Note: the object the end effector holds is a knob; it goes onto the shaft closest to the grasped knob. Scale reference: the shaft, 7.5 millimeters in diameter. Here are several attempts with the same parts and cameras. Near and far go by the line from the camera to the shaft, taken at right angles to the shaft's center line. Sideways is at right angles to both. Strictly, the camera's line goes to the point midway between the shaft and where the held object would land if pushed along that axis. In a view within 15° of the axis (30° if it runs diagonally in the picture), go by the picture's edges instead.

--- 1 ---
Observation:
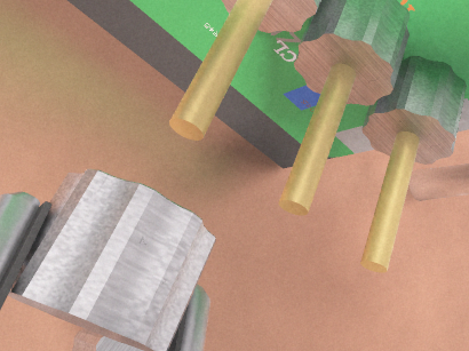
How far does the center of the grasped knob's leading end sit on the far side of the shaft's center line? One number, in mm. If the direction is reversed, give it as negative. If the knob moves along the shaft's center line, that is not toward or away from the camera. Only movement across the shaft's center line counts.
0
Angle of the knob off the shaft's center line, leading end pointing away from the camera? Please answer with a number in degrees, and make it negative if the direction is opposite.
0
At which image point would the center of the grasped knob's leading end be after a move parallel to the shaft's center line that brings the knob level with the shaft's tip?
(186, 129)

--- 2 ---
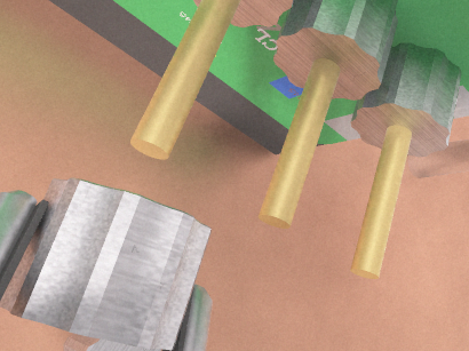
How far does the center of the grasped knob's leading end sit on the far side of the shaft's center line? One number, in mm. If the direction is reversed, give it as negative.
2
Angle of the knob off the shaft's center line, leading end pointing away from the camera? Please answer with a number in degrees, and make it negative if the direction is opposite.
-4
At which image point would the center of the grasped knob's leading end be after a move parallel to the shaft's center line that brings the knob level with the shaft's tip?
(158, 157)

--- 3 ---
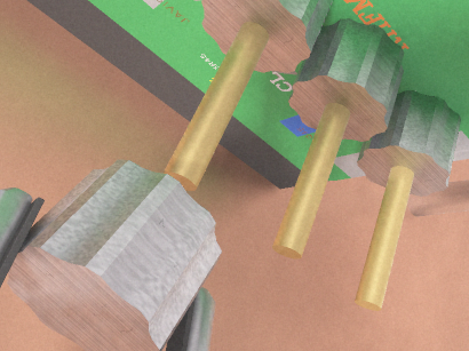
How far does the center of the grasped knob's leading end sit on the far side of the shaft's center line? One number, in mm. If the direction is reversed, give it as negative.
-2
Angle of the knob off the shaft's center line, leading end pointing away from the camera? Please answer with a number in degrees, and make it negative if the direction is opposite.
18
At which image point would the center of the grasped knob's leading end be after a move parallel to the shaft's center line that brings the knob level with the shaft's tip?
(176, 176)

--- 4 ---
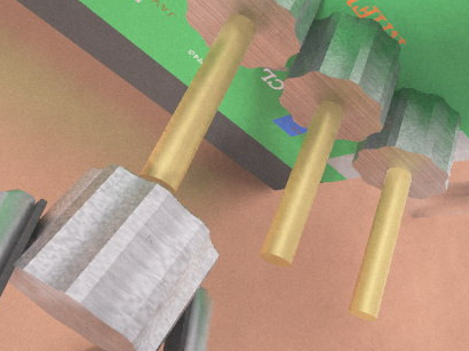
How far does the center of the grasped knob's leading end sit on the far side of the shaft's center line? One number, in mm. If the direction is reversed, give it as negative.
2
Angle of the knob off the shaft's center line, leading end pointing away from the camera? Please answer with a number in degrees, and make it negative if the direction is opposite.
5
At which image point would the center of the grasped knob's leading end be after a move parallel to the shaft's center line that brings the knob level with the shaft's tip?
(166, 192)

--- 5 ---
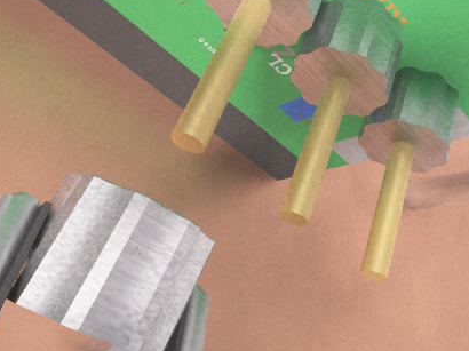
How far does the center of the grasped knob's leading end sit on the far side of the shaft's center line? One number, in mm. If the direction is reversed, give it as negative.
-2
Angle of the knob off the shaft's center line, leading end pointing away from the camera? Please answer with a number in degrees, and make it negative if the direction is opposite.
-8
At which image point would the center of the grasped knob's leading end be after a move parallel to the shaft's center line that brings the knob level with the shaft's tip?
(182, 135)

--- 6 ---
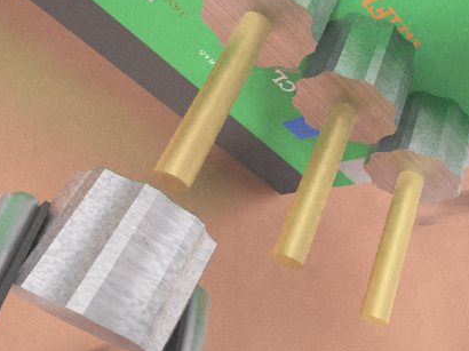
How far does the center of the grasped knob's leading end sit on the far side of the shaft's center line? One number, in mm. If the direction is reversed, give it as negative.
4
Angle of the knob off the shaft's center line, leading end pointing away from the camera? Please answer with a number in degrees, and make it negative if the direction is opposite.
1
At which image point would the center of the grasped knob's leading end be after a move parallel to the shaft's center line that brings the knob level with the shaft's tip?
(162, 185)

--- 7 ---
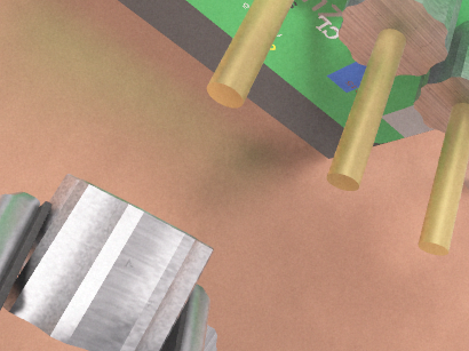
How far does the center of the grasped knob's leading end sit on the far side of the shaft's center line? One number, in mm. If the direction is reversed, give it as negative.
9
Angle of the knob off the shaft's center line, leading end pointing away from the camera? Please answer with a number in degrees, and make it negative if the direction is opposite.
-12
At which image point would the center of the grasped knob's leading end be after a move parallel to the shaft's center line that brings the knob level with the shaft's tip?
(199, 108)

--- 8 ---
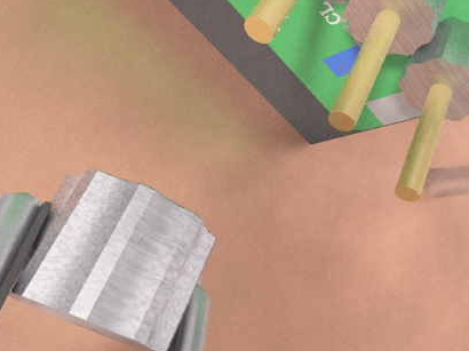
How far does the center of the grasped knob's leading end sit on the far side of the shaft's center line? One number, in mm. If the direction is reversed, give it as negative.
3
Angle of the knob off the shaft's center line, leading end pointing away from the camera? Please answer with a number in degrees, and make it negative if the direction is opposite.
-2
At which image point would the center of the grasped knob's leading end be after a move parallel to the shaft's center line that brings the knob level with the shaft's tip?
(256, 39)
